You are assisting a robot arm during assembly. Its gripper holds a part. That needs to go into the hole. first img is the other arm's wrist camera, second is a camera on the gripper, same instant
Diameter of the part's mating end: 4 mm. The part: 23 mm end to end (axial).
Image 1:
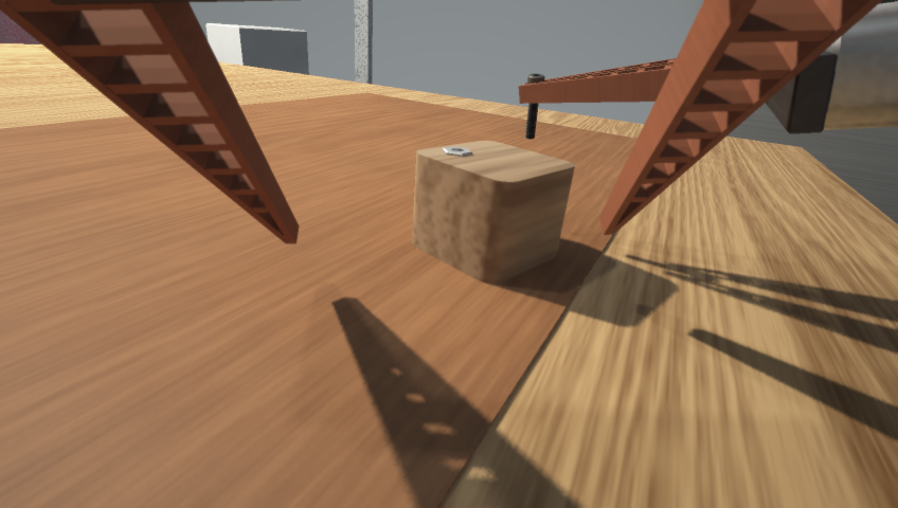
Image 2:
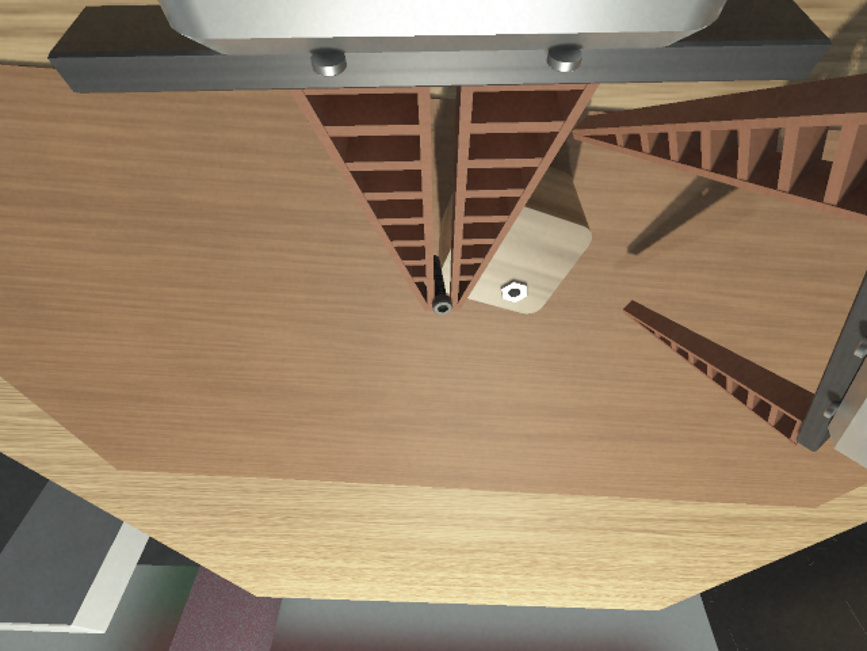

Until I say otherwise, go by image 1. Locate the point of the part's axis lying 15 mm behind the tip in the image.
[533, 98]

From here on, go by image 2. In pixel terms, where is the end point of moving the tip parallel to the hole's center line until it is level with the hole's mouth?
[433, 254]

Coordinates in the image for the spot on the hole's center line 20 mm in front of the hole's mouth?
[519, 333]

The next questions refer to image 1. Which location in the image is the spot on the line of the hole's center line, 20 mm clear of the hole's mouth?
[463, 90]

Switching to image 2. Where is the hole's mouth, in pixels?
[514, 292]

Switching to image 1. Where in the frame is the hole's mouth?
[457, 149]

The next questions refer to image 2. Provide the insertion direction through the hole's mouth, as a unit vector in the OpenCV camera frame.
[0.03, -0.74, 0.67]

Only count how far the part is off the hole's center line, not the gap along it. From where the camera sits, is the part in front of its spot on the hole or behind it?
in front

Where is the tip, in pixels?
[433, 259]

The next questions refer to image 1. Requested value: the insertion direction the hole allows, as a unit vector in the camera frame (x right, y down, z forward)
[-0.08, 0.89, 0.44]

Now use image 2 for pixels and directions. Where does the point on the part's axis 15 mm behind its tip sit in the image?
[439, 289]

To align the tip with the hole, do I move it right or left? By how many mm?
28 mm right

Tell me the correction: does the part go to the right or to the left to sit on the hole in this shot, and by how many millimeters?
To the right, 28 millimeters

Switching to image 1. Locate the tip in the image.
[529, 137]

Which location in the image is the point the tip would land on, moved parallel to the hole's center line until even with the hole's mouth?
[528, 144]
